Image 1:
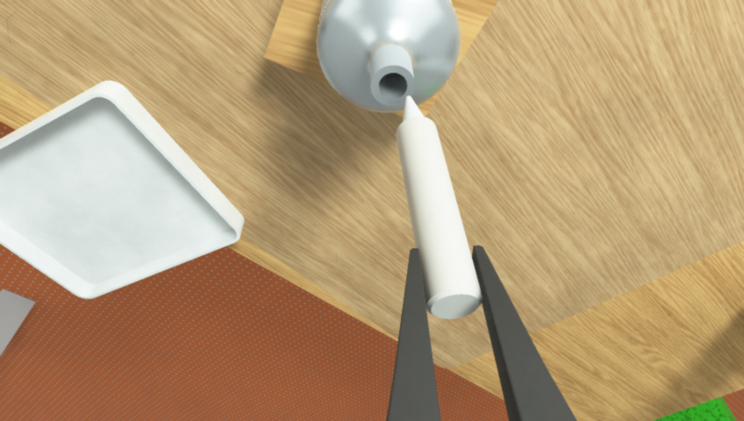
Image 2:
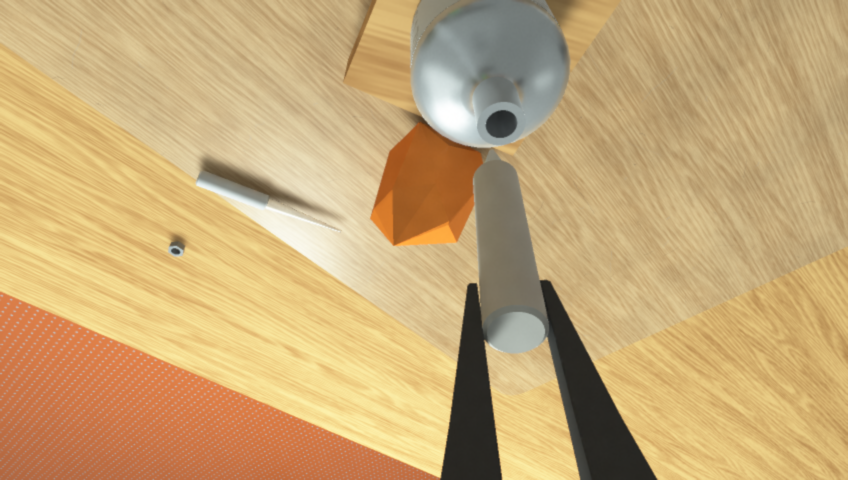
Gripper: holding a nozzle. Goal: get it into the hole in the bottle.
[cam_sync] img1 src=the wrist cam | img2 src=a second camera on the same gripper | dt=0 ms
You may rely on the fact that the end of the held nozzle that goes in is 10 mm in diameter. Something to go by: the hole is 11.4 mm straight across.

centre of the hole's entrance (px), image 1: [392, 86]
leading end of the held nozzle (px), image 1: [408, 98]
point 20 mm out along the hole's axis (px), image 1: [395, 111]
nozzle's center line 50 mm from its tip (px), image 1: [430, 197]
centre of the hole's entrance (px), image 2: [501, 124]
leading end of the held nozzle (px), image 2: [491, 152]
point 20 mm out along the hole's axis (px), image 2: [509, 155]
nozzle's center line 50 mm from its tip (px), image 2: [502, 234]
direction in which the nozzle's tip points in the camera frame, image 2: [0.04, -0.56, 0.83]
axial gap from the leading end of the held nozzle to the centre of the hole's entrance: 14.4 mm
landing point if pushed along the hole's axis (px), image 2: [487, 130]
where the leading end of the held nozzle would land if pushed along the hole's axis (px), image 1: [405, 80]
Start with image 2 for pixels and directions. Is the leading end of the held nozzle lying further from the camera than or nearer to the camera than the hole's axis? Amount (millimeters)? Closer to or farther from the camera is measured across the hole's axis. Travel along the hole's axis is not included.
further, 1.0 mm
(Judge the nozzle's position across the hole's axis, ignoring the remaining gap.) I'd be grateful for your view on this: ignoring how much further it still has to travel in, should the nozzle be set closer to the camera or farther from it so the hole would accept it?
closer
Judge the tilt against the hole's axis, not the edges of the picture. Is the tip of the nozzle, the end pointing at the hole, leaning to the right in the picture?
Yes
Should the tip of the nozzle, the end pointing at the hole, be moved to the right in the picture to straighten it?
No
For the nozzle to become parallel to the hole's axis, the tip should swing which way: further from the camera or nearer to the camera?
nearer
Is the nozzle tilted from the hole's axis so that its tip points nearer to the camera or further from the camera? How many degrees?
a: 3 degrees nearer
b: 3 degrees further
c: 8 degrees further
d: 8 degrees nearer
c
